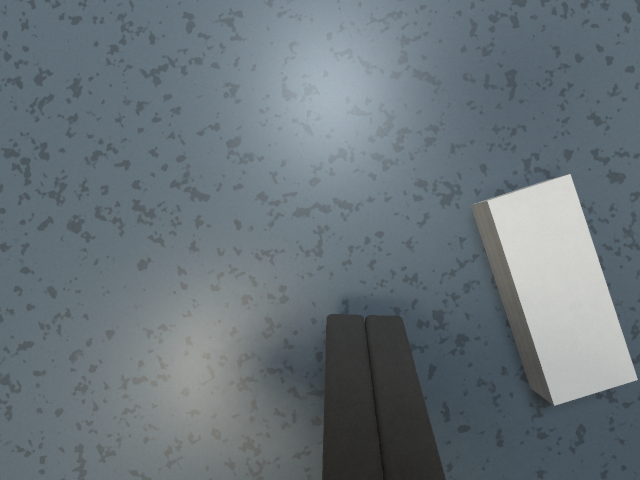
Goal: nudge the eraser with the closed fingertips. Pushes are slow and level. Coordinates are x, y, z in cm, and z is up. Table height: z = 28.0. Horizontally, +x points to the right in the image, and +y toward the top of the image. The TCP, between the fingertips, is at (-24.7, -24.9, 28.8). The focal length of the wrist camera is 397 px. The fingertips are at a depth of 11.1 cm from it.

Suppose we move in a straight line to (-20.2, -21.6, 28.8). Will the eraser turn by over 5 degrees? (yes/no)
yes

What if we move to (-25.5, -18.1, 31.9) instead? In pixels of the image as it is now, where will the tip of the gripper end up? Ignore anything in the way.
(338, 38)

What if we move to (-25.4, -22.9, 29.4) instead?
(340, 268)

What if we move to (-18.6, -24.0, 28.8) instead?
(585, 304)
